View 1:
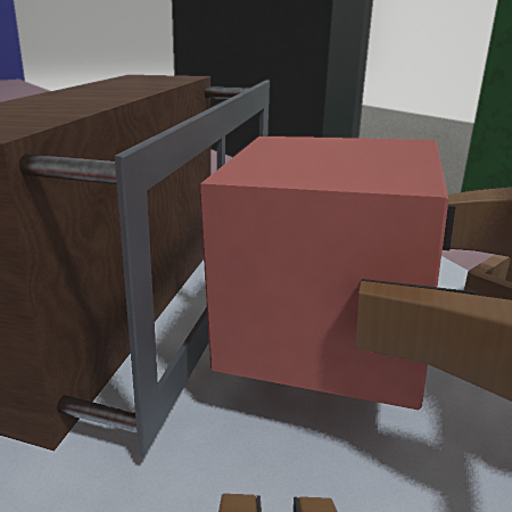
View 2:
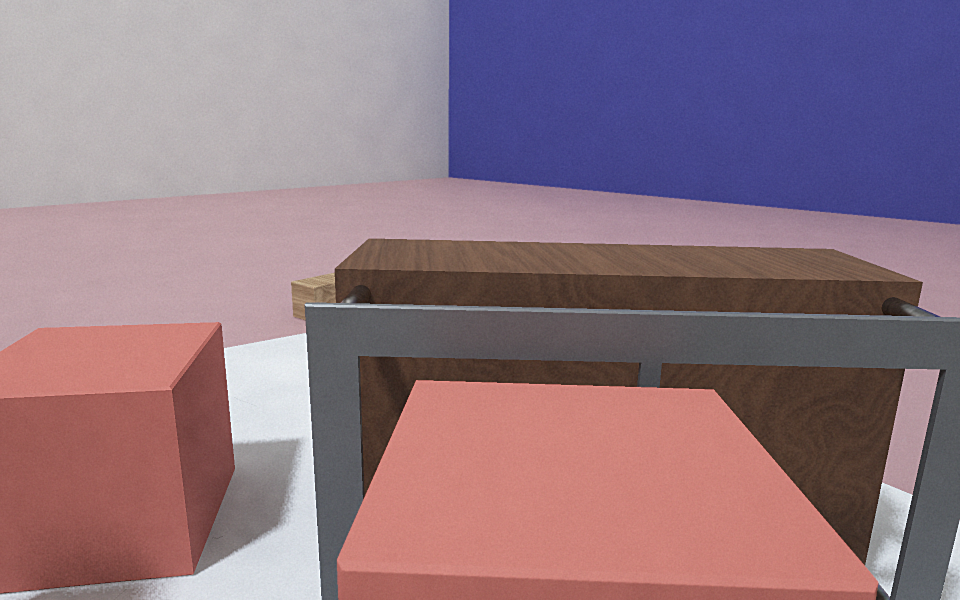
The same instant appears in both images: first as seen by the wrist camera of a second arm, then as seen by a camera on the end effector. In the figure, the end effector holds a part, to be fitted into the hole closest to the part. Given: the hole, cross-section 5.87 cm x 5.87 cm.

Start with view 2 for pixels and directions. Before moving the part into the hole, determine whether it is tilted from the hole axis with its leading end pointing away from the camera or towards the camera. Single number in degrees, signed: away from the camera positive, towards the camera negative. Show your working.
Leading end at [557, 516]
20 mm back along its center line: [565, 580]
If it were straight, that would be at [568, 585]
The difference has a component of 4.9 px towards the camera
At about 4.89 px/mm, that's 4.9 / 4.89 = 1.0 mm
Its tail end leans asin(1.0 / 20) = 3° that way, so its leading end points away from the camera
So: 3
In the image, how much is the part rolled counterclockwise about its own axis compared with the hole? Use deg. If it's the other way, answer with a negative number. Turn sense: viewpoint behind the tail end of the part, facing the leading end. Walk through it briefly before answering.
Across its leading end, its midline runs from [421, 511] to [695, 521]
Matched to the hole, that would run from [421, 511] to [695, 522]
So it's rolled about 0°
So: 0
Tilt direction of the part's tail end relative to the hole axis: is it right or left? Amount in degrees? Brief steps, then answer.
Leading end at [557, 516]
20 mm back along its center line: [565, 580]
If it were straight, that would be at [568, 585]
The difference has a component of 2.7 px left
At about 5.79 px/mm, that's 2.7 / 5.79 = 0.5 mm
Its tail end leans asin(0.5 / 20) = 1° that way, so its leading end points right
So: Left, 1 degree
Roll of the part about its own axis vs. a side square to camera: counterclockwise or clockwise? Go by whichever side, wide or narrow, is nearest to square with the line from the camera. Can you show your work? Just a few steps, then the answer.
Across its leading end, its midline runs from [421, 511] to [695, 521]
Square to the camera, that would run from [422, 529] to [695, 503]
So it's rolled about 9° clockwise
So: Clockwise
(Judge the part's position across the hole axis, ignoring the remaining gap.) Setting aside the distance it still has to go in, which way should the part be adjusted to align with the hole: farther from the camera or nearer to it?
Nearer
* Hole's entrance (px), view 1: [193, 252]
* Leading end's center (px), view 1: [235, 242]
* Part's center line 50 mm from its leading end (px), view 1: [401, 259]
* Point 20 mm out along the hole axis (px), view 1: [256, 261]
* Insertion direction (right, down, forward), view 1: [-0.95, -0.11, 0.30]
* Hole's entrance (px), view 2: [496, 485]
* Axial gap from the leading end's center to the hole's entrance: 10.0 mm
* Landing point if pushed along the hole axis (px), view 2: [553, 489]
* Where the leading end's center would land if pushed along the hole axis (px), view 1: [206, 239]
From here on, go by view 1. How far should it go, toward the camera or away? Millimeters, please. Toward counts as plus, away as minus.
+11.6 mm
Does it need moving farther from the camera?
No.
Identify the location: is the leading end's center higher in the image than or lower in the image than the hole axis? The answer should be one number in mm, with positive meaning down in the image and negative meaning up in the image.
-4.9
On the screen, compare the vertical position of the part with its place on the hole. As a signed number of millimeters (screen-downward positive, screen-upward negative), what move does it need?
+4.9 mm
